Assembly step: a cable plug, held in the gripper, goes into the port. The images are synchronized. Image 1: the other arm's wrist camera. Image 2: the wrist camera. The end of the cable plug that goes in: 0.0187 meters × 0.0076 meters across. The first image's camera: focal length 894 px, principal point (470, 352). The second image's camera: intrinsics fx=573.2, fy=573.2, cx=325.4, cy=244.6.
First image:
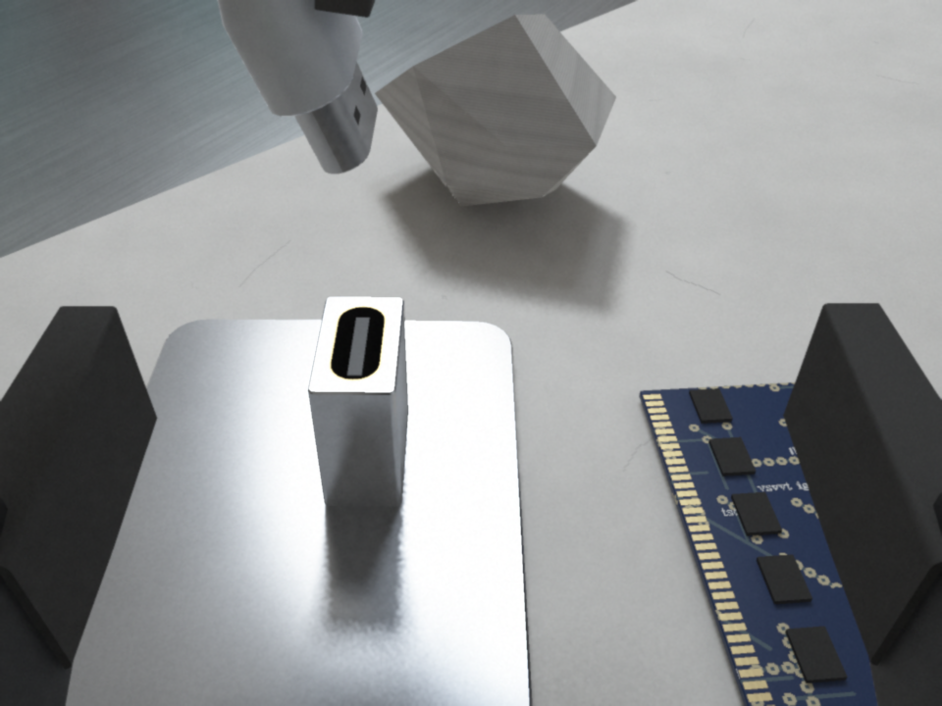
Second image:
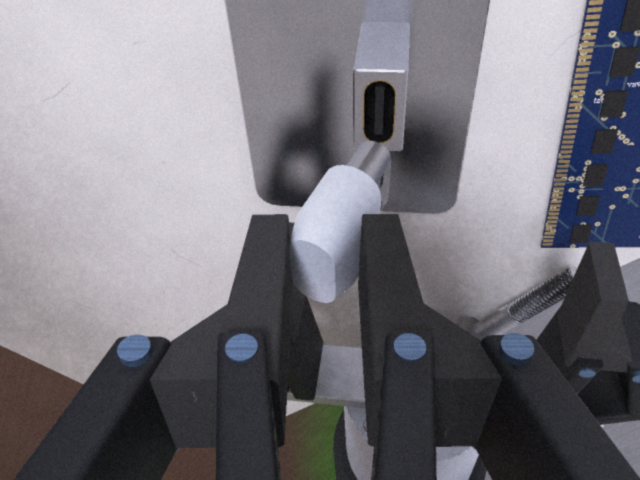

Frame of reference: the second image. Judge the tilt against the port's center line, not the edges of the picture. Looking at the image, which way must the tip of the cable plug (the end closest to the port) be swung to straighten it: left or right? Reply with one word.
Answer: left
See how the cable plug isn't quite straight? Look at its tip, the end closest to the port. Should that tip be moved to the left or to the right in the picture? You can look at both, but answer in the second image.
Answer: Left
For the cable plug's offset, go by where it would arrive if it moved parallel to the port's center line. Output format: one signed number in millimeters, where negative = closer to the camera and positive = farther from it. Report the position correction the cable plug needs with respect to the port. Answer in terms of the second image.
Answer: 7
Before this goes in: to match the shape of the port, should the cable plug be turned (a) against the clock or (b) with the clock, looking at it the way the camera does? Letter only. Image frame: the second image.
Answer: a
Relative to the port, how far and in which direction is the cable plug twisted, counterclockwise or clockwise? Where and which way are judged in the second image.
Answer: It's twisted 2° clockwise.
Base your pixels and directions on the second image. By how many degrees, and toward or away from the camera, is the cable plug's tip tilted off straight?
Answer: 5 degrees, toward the camera.
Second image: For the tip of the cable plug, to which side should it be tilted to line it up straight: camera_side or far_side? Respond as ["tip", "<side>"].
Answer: ["tip", "far_side"]
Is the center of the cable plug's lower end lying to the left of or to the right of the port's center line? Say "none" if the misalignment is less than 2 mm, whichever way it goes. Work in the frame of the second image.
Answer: none
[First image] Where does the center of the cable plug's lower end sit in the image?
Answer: (351, 138)
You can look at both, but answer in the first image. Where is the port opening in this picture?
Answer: (358, 341)
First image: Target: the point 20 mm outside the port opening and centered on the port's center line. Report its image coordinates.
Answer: (349, 242)
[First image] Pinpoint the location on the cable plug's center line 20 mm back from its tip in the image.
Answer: (290, 14)
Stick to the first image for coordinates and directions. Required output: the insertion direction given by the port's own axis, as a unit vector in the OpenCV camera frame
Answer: [-0.01, 0.76, 0.65]
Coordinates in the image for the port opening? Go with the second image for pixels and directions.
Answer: (379, 113)
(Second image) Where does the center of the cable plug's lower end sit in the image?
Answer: (374, 173)
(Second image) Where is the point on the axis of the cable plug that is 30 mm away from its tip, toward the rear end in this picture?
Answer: (313, 272)
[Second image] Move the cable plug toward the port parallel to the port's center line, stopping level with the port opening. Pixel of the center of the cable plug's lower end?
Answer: (382, 91)
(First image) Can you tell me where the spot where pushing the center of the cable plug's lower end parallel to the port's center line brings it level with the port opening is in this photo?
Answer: (366, 317)
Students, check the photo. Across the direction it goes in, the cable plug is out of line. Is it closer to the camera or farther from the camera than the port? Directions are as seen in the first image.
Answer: Farther
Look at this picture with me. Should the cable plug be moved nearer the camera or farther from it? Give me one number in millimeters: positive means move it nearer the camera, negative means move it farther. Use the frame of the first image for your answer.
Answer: +6 mm
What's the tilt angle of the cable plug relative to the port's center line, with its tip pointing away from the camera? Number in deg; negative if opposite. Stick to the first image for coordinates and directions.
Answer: 1
